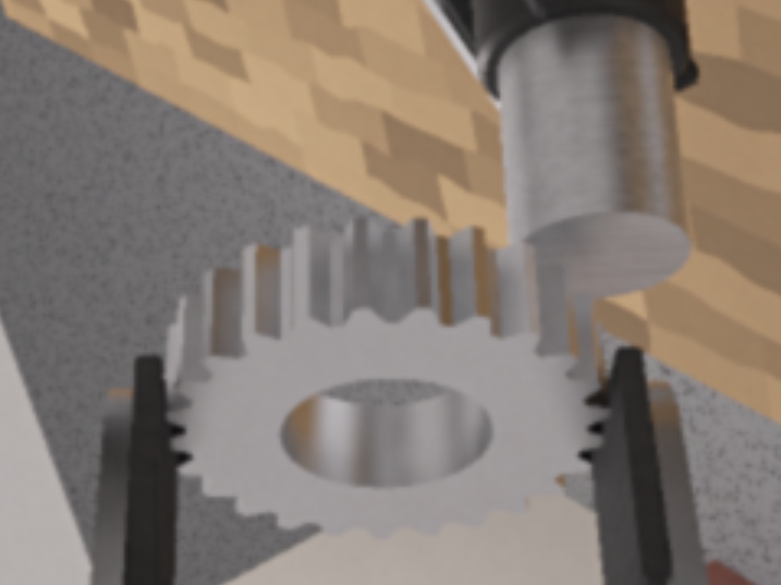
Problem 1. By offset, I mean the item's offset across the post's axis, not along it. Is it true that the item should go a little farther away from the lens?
No

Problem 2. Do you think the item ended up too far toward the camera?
No

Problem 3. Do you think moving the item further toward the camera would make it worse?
No

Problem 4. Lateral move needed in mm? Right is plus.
17.4 mm

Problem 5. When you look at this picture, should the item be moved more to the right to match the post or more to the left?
right

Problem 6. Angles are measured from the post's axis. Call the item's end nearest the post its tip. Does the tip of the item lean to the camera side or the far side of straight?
It leans to the far side, by 8°.

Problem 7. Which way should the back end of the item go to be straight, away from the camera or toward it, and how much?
Away from the camera, 8 degrees.
